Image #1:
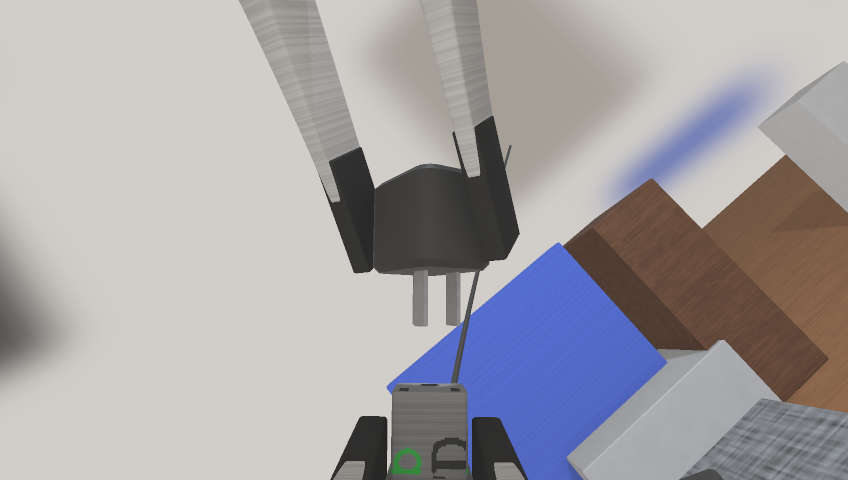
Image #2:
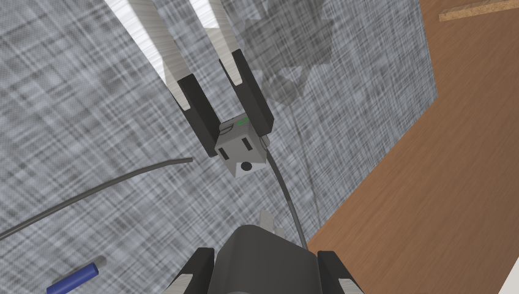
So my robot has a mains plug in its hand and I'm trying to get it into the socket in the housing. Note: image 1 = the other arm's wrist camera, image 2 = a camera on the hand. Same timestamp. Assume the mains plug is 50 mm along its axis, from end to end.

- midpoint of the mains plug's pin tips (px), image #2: (269, 225)
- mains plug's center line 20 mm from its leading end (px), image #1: (428, 265)
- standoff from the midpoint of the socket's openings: 16.3 mm

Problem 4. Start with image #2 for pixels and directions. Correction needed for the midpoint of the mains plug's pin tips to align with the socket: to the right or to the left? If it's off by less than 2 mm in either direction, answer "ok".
left

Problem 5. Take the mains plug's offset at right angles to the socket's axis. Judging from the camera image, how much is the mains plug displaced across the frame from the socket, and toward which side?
16.8 mm toward the right
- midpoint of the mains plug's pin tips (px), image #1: (428, 325)

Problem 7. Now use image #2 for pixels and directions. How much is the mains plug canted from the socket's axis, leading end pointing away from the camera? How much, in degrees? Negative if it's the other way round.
+3

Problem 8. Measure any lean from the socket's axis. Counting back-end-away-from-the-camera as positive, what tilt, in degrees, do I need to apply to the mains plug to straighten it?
3 degrees
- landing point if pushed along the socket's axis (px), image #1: (428, 376)
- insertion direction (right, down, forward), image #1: [-0.01, 0.98, -0.20]

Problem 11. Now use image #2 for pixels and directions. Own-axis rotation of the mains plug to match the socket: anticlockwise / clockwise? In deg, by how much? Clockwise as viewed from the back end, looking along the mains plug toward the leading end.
33 degrees clockwise

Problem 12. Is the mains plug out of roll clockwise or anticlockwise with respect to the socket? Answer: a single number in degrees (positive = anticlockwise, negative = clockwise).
+33
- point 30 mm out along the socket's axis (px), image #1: (430, 272)
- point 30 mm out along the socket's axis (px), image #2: (232, 200)
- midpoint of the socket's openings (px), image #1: (429, 387)

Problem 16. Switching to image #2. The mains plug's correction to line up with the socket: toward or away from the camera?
Toward

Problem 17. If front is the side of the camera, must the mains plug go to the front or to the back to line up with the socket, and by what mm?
To the front, 26.3 mm.
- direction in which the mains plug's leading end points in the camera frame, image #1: [0.00, 0.99, -0.15]
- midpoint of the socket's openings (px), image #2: (240, 157)

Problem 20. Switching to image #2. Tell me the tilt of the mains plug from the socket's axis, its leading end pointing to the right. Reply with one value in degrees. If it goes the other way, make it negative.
+2

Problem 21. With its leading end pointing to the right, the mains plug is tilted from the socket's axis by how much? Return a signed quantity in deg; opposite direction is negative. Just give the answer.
+2
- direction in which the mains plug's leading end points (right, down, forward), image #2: [0.08, -0.49, 0.87]
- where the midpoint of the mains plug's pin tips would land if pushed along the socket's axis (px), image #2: (269, 201)
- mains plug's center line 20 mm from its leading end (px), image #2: (266, 259)

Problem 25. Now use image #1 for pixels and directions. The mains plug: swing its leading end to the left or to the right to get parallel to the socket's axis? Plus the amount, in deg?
0 degrees
